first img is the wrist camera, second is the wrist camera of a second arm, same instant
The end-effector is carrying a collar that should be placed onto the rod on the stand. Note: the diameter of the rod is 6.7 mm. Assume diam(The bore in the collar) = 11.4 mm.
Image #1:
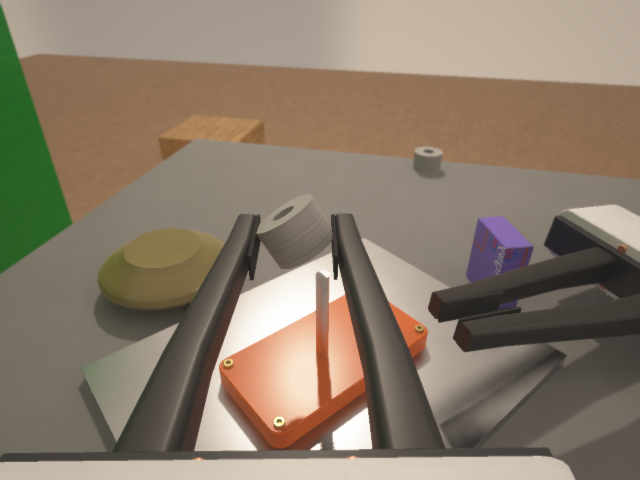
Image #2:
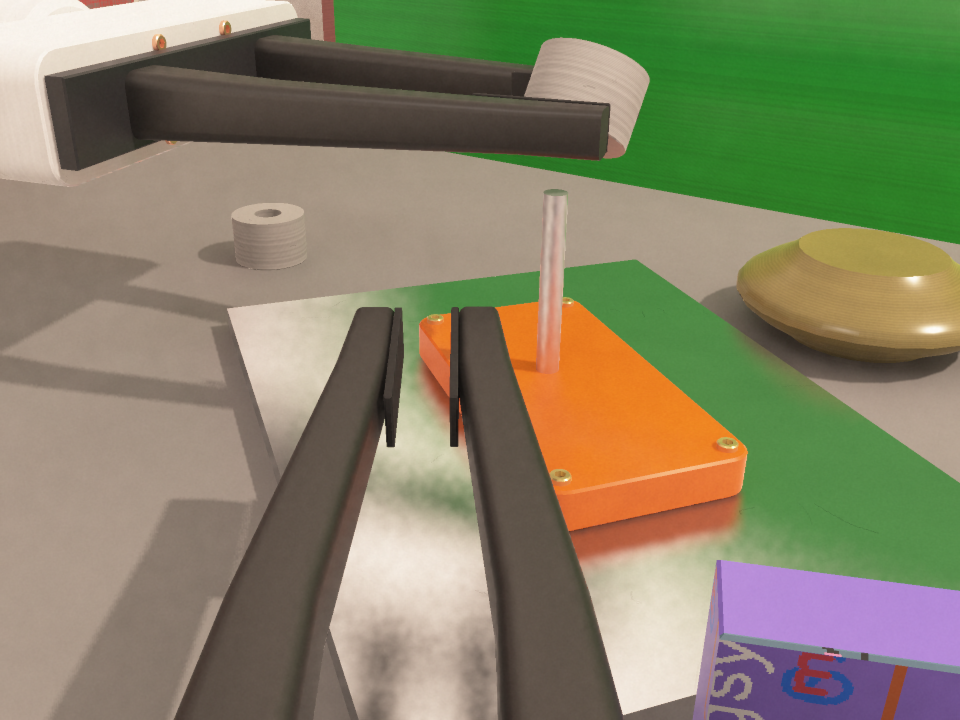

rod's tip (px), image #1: [322, 274]
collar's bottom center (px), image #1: [306, 248]
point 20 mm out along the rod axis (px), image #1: [322, 238]
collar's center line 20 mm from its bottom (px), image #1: [283, 213]
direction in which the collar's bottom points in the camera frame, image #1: [0.52, 0.80, 0.31]
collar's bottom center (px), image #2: [570, 136]
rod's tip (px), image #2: [555, 192]
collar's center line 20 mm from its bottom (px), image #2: [594, 65]
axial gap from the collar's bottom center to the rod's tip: 13.6 mm
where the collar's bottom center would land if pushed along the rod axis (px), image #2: [567, 186]
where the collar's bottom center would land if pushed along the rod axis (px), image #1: [307, 272]
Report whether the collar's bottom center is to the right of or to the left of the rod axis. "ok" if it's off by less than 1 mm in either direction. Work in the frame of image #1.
left
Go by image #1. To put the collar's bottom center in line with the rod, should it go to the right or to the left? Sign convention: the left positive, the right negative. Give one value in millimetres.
-7.3
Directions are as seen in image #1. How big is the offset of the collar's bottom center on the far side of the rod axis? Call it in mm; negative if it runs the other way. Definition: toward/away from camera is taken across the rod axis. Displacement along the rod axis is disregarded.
1.4
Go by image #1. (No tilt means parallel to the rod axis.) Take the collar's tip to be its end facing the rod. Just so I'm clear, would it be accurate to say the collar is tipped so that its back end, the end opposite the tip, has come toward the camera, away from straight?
No
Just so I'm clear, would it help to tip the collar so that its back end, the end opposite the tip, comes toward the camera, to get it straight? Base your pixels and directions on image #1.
Yes
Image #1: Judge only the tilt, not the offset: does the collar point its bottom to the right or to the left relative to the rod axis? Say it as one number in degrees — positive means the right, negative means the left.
31
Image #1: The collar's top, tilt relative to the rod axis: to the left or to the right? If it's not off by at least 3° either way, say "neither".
left
